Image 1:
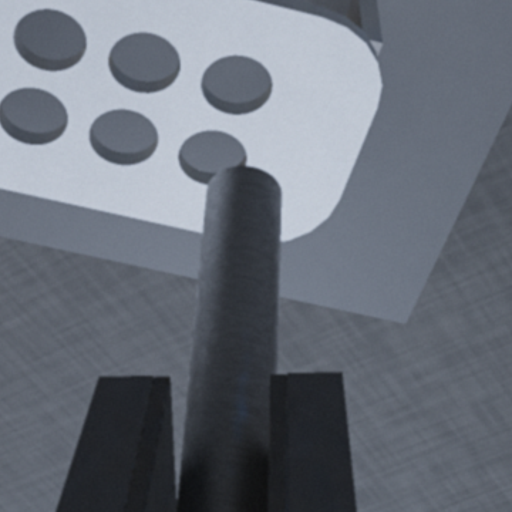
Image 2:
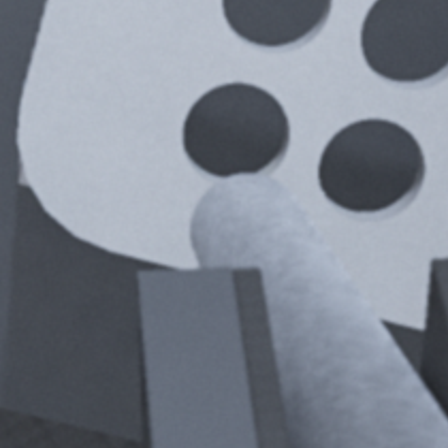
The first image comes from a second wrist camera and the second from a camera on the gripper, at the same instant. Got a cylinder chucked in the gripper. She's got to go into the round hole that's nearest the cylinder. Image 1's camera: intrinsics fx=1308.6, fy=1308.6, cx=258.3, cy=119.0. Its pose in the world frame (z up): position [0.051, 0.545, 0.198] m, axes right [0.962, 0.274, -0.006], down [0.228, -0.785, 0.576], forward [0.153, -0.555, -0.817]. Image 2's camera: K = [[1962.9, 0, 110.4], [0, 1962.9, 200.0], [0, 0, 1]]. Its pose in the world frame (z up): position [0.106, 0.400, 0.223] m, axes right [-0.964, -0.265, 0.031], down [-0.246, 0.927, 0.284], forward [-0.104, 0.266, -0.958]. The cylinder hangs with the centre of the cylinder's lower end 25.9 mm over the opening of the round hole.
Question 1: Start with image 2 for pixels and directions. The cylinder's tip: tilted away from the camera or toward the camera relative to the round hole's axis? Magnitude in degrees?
Away, 3 degrees

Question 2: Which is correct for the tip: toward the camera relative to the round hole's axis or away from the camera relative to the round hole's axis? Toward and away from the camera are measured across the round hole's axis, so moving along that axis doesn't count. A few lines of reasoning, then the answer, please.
Image 2: tip at (246, 227), round hole at (236, 135)
Image 1: tip at (244, 188), round hole at (236, 85)
Let g be the gap along the axis, d the offset away from image 2's camera, and s the offset to the right in image 2
s ≈ -1.9 mm
In image 2 it looks 7.6 mm out along the axis: 0.27 g + 0.96 d + 0.02 s = 7.6
In image 1 it looks 13.3 mm out along the axis: 0.56 g - 0.78 d + 0.3 s = 13.3
Solving: g = 25.8 mm, d = 0.7 mm
So: Away

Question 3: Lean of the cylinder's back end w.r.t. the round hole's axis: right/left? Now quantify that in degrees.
Right, 3 degrees
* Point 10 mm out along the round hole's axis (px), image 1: (235, 125)
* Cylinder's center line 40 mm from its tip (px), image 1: (229, 440)
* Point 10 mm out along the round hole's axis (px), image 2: (246, 162)
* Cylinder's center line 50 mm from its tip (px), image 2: (348, 421)
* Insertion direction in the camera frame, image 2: [-0.03, -0.28, 0.96]
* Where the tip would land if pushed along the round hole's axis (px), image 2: (220, 148)
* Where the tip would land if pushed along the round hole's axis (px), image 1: (247, 78)
